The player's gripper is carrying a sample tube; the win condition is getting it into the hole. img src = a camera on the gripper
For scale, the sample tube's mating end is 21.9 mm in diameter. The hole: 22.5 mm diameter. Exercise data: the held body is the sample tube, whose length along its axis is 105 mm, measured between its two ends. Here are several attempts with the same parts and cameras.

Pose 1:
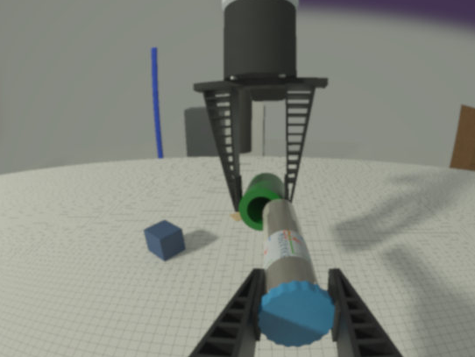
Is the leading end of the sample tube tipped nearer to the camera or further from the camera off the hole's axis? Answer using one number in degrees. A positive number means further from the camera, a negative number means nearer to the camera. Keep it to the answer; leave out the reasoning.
2
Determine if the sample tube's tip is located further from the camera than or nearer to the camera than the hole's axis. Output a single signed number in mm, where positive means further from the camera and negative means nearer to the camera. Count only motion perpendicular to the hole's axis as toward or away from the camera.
-8.4
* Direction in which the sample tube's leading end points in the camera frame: [-0.09, -0.39, 0.92]

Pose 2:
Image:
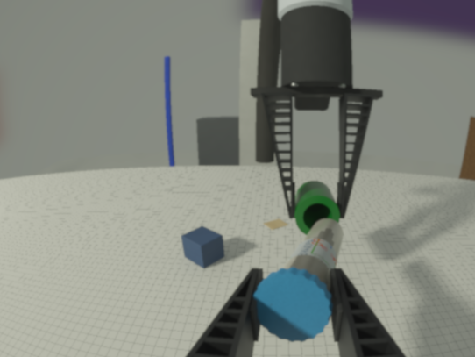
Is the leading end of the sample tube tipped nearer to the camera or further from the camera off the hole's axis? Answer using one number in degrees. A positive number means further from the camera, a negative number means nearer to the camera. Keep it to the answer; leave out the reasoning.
11
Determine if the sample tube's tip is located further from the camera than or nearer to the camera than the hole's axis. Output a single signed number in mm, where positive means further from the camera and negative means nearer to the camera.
4.0
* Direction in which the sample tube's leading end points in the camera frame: [0.24, -0.22, 0.95]
